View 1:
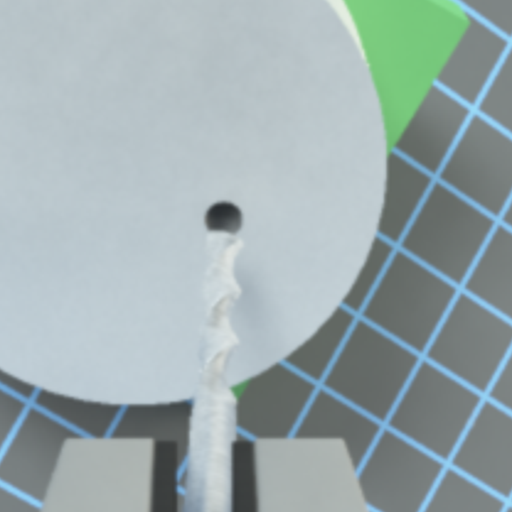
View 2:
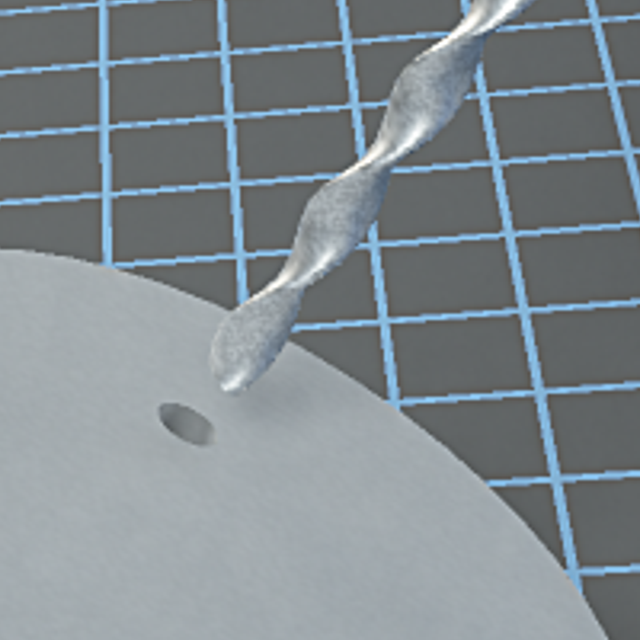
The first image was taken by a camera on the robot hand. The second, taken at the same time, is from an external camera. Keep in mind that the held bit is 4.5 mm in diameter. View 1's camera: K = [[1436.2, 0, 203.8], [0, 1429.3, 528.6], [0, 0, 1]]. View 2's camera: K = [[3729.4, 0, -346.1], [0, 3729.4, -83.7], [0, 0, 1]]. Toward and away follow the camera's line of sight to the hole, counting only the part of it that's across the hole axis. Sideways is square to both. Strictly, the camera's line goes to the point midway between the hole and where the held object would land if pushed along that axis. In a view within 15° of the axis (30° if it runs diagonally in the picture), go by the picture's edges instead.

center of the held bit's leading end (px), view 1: [225, 239]
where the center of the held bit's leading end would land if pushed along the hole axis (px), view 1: [224, 225]
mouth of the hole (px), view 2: [188, 424]
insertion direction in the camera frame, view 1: [0.00, -0.56, 0.83]
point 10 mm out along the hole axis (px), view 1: [224, 252]
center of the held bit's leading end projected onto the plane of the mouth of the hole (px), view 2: [195, 423]
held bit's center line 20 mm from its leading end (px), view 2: [381, 157]
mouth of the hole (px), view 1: [223, 219]
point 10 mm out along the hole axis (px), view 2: [253, 314]
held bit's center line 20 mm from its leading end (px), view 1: [219, 326]
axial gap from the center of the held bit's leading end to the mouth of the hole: 4.4 mm
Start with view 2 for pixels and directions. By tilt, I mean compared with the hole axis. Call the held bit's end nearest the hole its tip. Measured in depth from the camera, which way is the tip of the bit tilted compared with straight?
Toward the camera
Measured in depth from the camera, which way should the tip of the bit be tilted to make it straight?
Away from the camera
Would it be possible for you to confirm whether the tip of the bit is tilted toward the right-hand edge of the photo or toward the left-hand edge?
It is tilted toward the left-hand edge.
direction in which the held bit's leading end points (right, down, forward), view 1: [0.04, -0.63, 0.78]
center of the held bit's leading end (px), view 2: [223, 375]
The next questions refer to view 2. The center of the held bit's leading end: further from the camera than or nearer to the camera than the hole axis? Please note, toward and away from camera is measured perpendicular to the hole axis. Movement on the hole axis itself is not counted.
further
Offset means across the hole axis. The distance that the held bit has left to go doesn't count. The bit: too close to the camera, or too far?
Too far
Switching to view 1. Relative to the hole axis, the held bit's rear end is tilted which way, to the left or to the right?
left
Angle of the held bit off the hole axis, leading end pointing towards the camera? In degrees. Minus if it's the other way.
+5
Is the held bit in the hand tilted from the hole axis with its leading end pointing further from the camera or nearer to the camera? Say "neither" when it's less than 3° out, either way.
nearer
